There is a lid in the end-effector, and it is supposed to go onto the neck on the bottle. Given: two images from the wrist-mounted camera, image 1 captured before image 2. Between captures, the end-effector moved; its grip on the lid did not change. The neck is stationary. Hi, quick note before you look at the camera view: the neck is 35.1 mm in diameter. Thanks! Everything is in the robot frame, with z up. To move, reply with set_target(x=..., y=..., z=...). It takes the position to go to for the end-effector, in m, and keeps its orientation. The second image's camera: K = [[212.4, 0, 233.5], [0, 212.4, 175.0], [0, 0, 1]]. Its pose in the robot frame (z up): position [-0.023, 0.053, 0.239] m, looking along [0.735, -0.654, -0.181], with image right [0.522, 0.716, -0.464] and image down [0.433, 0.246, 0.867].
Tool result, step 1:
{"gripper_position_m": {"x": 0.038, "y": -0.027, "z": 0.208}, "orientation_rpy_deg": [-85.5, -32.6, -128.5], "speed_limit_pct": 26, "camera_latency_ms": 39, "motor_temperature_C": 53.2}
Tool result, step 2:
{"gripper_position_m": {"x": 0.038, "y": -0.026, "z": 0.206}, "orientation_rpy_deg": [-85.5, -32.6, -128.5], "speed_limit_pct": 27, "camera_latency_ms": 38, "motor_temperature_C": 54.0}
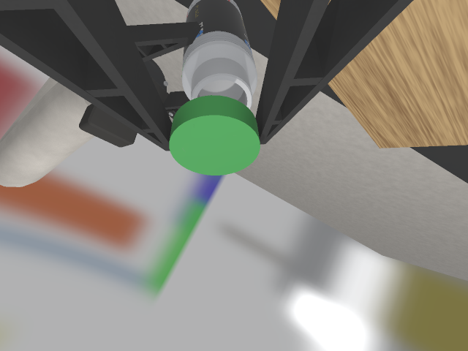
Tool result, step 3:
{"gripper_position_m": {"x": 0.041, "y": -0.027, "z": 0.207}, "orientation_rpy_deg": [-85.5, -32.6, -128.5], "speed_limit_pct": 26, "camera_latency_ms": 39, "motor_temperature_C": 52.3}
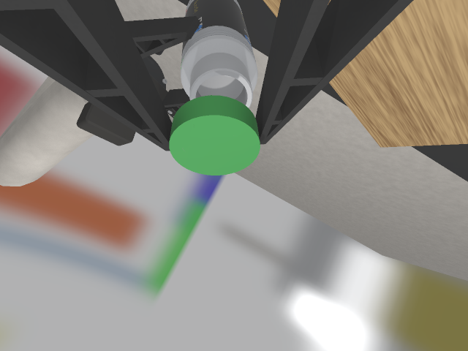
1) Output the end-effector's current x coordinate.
0.041 m
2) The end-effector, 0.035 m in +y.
set_target(x=0.041, y=0.008, z=0.207)
